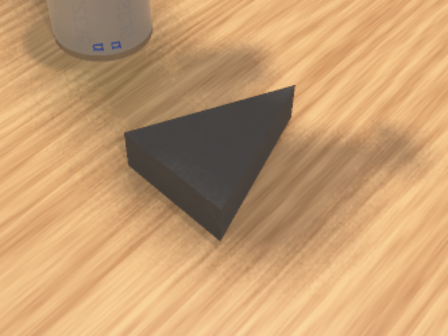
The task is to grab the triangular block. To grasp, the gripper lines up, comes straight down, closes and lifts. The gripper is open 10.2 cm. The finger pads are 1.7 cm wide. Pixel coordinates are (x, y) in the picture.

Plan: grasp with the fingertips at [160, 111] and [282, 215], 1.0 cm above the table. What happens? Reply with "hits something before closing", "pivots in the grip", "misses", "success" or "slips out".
success
